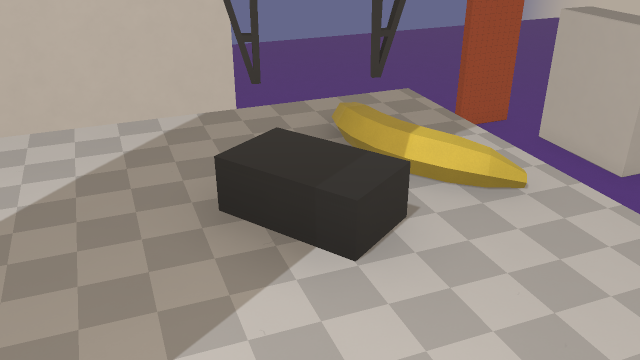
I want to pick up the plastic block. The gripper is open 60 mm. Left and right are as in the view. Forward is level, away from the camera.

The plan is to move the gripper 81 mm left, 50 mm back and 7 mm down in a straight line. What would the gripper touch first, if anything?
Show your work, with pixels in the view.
Path of the gripper's tip: (316, 79) to (140, 124)
Height above the table: 53 mm to 46 mm
Nothing is in the way.
Answer: Nothing
